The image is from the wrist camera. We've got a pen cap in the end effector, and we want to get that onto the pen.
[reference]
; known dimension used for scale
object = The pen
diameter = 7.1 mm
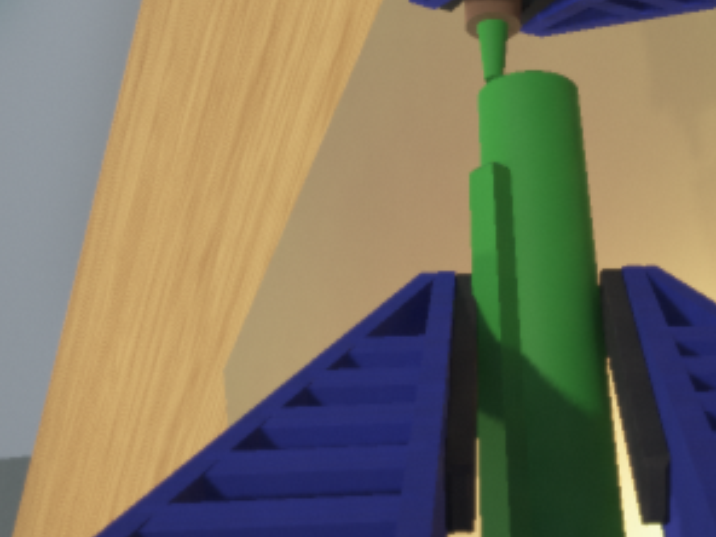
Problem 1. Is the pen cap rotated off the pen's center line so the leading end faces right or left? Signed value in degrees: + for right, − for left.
-2

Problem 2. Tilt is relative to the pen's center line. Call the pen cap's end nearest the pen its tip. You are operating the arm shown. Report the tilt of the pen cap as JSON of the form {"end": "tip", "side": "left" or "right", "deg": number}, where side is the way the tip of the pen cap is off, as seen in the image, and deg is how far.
{"end": "tip", "side": "left", "deg": 2}

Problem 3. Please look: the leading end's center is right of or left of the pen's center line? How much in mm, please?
right, 4 mm

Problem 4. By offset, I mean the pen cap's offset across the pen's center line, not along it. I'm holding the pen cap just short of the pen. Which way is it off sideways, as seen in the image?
Right.

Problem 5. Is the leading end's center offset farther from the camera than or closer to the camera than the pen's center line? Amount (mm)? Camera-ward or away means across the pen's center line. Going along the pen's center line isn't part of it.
0 mm
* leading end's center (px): (527, 92)
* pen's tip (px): (494, 80)
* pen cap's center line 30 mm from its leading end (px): (550, 396)
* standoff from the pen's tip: 2 mm
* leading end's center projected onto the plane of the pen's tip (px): (527, 77)
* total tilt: 2°
